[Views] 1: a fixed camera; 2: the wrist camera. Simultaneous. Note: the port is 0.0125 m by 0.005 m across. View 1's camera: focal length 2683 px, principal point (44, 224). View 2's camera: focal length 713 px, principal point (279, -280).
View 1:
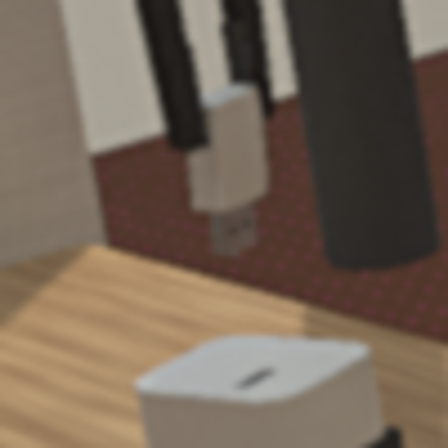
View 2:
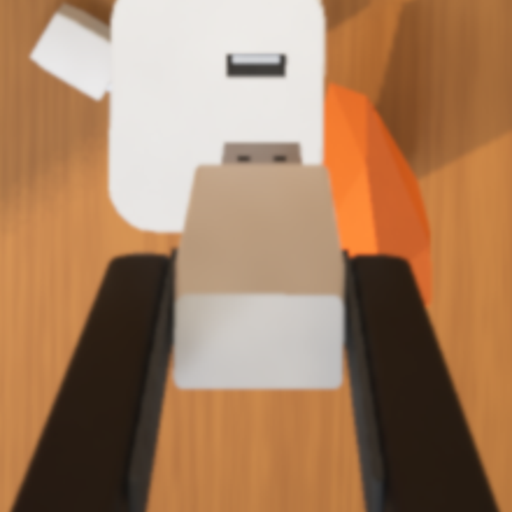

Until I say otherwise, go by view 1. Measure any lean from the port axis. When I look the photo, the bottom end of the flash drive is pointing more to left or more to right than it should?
left

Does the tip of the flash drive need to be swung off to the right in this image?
Yes.

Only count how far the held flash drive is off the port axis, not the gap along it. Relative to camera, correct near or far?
Far

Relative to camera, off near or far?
Near

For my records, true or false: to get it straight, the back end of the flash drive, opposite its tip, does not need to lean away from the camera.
False

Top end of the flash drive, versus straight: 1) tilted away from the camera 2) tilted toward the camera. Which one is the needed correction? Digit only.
1
